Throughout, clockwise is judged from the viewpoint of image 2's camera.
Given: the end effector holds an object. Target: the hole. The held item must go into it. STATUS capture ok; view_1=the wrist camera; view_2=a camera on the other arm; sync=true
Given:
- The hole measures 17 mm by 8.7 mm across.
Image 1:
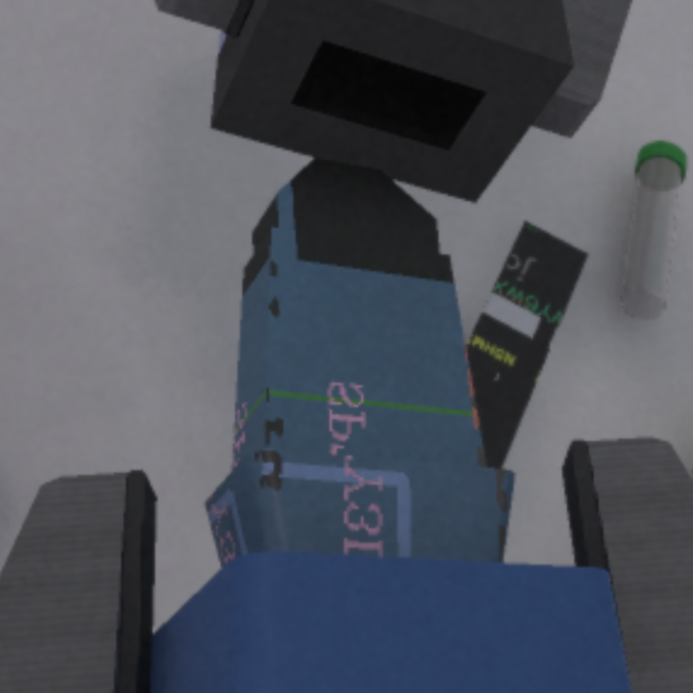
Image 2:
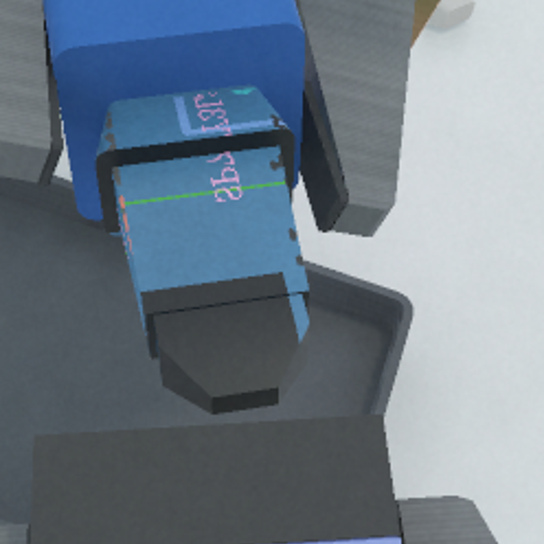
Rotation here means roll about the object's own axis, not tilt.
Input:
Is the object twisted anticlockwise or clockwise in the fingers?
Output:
Anticlockwise
